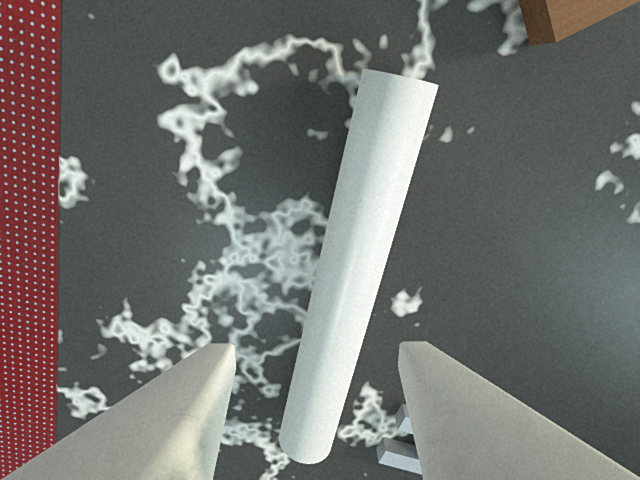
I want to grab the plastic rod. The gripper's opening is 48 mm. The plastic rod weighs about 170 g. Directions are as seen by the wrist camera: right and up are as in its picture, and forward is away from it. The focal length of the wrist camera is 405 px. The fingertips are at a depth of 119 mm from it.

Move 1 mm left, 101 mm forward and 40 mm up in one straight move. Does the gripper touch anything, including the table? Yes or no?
Yes
